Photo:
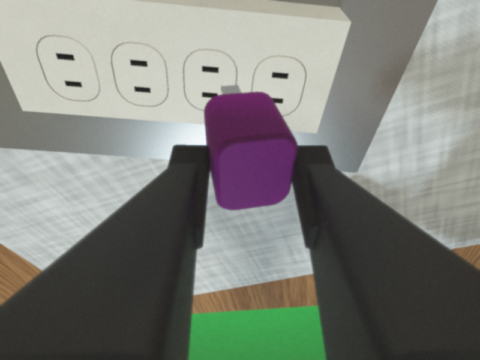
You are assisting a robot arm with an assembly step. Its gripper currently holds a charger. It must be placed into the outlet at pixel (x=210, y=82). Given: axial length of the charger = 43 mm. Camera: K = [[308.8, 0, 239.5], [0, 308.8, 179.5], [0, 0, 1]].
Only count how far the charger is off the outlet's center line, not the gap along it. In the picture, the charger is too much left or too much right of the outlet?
Too much right
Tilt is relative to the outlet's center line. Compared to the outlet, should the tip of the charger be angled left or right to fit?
Right.
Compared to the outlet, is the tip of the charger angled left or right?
Left.
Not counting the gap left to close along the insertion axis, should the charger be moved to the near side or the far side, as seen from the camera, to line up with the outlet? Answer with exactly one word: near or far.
far
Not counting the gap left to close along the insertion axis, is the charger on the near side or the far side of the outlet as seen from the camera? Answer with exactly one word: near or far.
near
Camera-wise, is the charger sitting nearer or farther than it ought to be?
nearer
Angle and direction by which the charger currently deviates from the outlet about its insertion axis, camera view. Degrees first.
4° counterclockwise
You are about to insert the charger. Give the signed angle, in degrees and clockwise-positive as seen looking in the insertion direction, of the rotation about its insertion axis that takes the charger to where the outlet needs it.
+4°
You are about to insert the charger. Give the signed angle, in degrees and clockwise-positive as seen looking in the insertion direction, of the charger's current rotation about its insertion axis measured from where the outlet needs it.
-4°
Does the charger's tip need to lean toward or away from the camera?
It needs to lean toward the camera.
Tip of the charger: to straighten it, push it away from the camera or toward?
Toward
